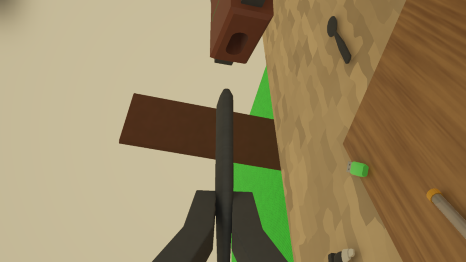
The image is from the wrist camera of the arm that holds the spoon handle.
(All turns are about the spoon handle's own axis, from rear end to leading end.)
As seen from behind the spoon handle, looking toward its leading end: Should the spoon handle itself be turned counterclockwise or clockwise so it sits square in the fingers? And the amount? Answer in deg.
15.7° counterclockwise
